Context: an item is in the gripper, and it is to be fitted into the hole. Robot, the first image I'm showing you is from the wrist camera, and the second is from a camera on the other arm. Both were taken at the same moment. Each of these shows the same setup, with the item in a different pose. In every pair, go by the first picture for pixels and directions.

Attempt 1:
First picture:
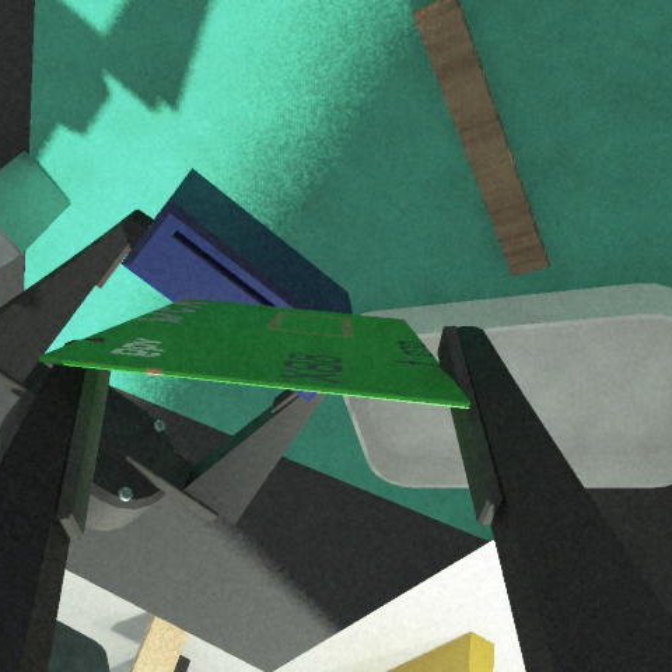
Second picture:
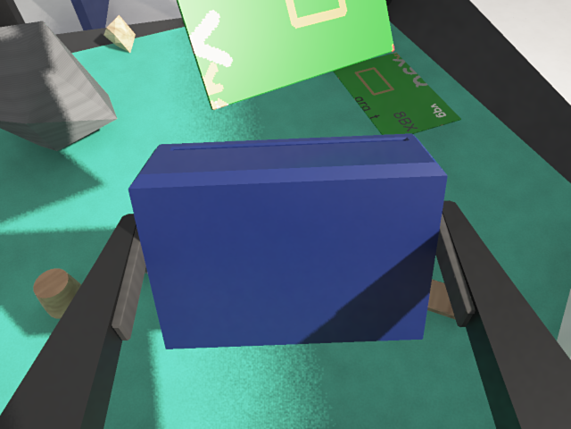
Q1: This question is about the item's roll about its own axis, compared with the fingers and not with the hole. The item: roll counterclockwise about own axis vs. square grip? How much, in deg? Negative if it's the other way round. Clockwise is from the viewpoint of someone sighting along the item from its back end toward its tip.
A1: -7
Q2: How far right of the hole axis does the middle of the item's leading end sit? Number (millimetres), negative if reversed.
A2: 9.2

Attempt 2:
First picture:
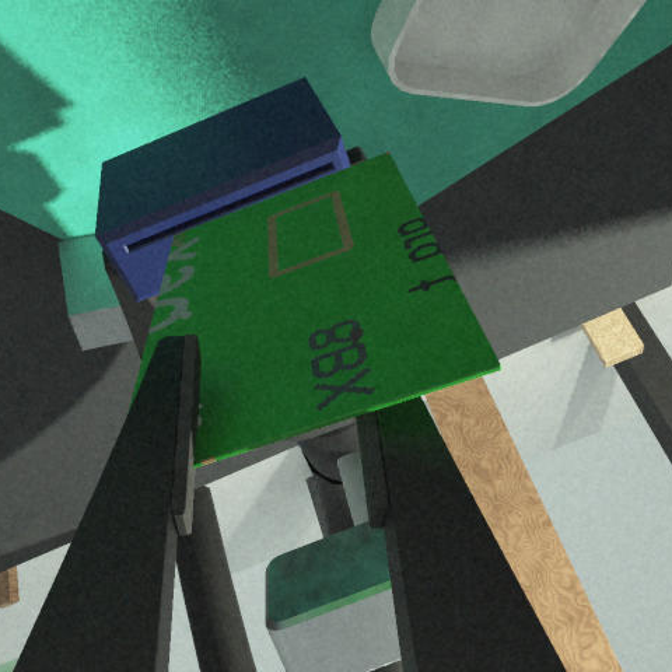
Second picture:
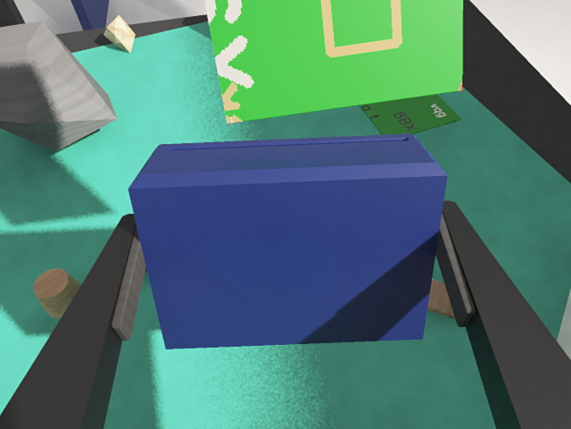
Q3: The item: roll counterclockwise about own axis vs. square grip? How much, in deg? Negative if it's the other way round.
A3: 20
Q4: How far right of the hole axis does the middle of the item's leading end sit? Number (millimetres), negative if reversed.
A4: 12.5

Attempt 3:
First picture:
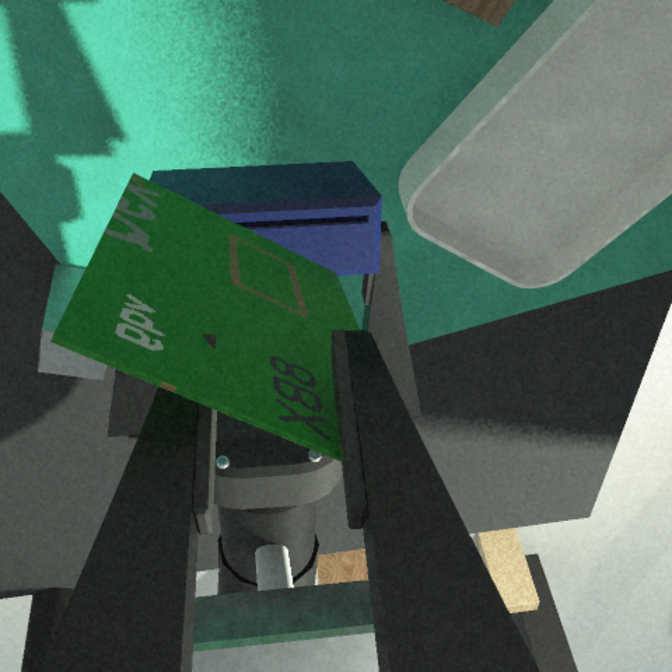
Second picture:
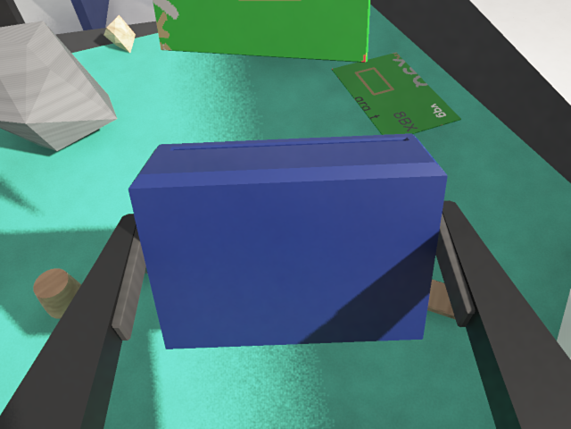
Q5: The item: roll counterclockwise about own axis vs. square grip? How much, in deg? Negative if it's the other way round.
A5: -30
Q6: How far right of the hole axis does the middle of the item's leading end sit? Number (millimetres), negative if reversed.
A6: -7.0

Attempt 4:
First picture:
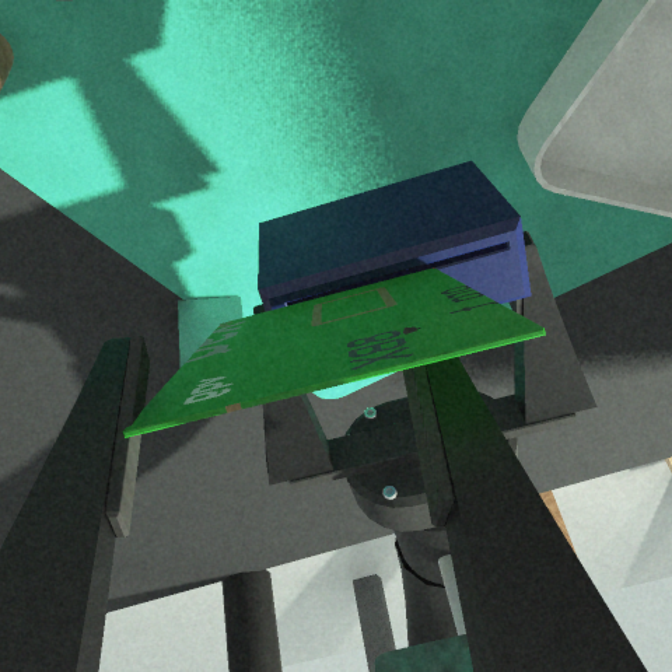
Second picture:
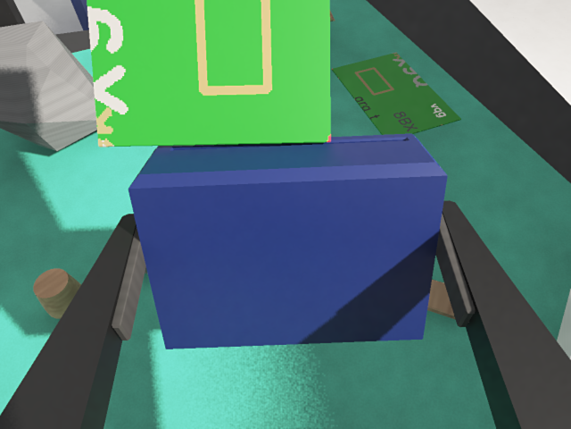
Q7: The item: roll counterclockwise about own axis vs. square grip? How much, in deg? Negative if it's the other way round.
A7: 13
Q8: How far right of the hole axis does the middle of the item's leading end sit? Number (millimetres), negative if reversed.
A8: -17.5
